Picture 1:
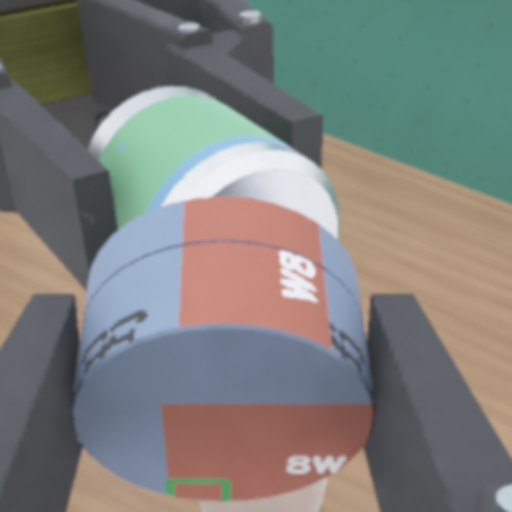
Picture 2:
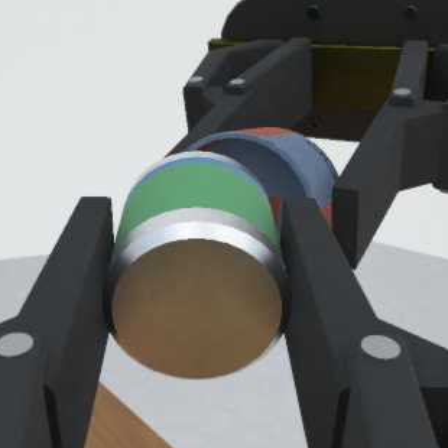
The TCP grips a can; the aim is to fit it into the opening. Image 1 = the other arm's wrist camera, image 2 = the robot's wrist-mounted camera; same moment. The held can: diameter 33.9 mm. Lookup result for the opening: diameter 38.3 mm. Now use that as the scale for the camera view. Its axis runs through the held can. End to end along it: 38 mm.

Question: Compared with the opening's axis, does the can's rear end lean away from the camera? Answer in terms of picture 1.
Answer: Yes
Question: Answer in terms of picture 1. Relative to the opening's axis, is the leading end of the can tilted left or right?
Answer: Right
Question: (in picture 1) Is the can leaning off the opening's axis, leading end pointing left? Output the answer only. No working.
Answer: No
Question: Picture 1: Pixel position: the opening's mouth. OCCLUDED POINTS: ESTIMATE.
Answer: (223, 299)
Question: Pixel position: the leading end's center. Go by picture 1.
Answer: (258, 257)
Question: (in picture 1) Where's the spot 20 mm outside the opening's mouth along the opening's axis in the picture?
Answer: (223, 213)
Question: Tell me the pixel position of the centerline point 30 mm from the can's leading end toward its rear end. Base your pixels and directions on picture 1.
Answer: (179, 188)
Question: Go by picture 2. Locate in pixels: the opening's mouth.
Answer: (233, 218)
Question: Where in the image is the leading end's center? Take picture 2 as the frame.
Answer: (197, 217)
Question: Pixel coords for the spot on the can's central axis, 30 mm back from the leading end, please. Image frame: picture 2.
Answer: (196, 287)
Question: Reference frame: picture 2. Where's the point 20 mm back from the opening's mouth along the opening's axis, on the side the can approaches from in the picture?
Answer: (195, 234)
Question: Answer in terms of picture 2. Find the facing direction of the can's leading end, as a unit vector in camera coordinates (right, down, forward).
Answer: [0.01, -0.47, 0.88]
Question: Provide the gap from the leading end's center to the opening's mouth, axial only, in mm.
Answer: 8 mm
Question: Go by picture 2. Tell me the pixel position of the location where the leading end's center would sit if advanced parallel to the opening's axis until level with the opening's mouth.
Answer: (212, 211)
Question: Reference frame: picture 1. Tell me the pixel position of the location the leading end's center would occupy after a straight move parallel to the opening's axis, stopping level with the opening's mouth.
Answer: (260, 295)
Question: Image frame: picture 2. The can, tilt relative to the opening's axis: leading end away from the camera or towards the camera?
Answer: Away
